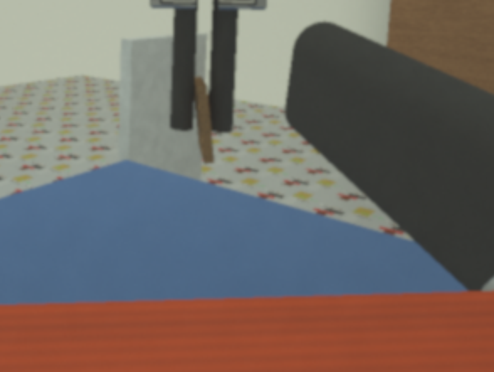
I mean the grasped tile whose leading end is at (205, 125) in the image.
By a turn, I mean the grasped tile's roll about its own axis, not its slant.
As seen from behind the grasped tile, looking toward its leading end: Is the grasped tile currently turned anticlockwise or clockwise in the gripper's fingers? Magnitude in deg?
clockwise, 8°
